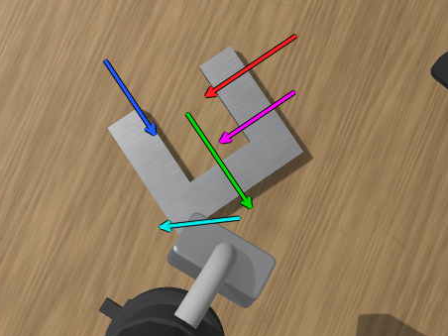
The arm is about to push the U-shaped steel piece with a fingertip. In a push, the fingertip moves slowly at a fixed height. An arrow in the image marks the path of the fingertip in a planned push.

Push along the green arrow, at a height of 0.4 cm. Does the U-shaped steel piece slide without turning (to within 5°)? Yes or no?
Yes
